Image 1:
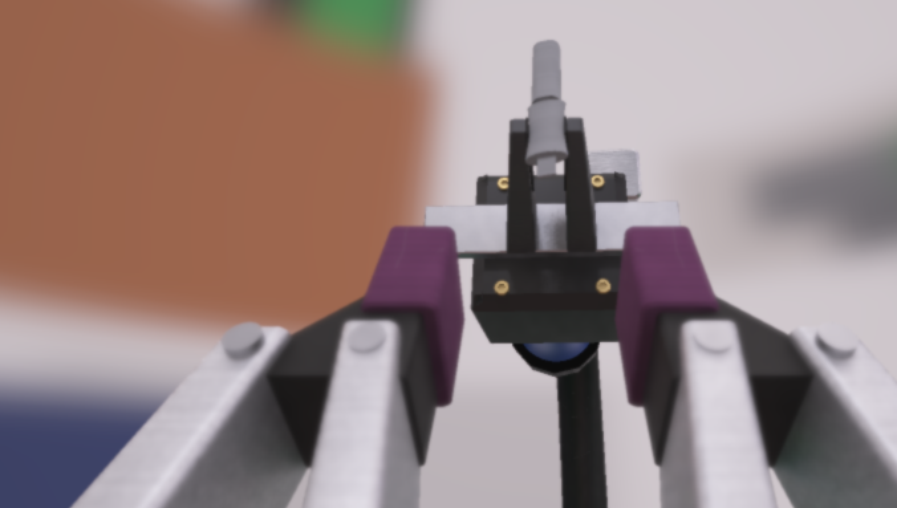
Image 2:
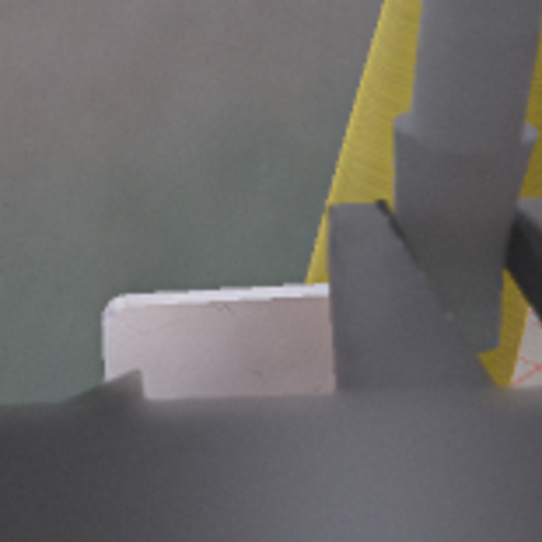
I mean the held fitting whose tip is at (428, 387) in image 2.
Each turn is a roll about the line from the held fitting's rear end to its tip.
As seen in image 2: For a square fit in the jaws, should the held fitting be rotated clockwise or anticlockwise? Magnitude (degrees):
anticlockwise, 10°
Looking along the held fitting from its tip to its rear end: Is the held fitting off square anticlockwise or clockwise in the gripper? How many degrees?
anticlockwise, 10°
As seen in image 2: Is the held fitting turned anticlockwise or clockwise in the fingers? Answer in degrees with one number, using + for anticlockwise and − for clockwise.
-10
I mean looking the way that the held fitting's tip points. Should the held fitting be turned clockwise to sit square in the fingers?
no
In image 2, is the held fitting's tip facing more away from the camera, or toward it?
away
